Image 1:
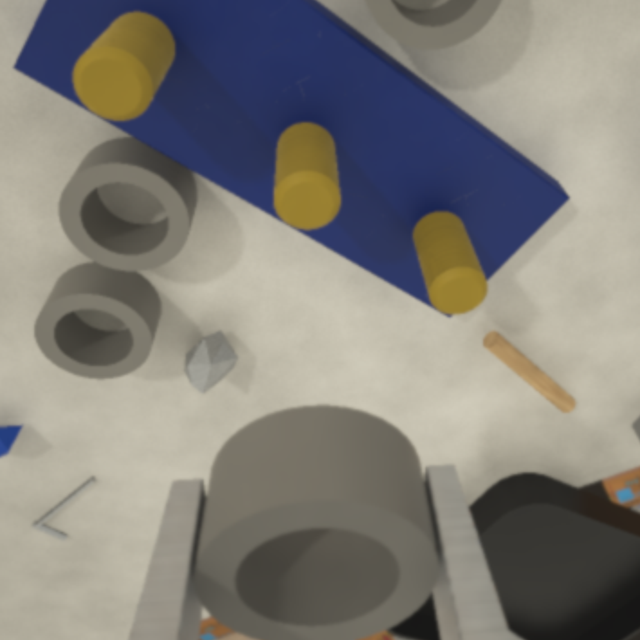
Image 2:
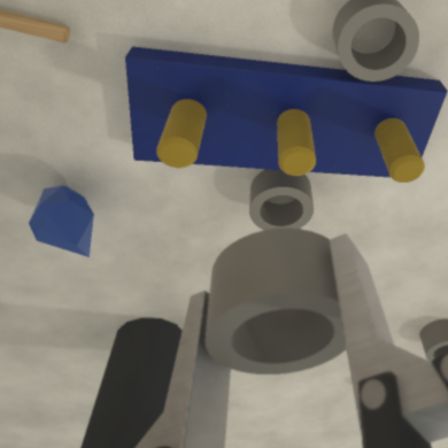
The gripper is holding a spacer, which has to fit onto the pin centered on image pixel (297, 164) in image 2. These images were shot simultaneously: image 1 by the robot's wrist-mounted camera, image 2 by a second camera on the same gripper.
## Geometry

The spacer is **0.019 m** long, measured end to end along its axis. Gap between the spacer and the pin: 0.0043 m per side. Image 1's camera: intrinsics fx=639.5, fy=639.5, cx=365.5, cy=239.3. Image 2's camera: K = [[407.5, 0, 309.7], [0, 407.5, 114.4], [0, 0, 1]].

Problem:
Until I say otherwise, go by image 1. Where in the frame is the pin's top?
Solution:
(307, 204)

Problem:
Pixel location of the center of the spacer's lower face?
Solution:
(317, 480)

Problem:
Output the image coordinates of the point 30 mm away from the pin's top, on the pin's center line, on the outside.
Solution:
(308, 273)

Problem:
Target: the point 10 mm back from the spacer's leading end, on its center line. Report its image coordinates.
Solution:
(317, 529)

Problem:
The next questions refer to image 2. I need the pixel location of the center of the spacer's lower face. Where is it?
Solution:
(279, 271)

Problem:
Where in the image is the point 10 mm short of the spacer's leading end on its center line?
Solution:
(281, 304)

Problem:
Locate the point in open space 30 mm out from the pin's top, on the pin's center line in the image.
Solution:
(302, 213)

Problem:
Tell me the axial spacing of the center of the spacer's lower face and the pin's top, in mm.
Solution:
67.9 mm

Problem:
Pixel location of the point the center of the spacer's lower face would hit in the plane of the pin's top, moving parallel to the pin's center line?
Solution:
(275, 135)

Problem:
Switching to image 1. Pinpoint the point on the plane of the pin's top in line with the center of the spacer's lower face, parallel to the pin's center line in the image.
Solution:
(311, 266)

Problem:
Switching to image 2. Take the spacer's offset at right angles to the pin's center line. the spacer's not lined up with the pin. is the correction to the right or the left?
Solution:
to the right

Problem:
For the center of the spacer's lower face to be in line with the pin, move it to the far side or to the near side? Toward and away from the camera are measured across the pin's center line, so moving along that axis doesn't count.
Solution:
far side

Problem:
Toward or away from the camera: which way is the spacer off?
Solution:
Toward the camera

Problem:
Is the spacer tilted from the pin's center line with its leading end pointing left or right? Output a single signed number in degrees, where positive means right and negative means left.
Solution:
-2
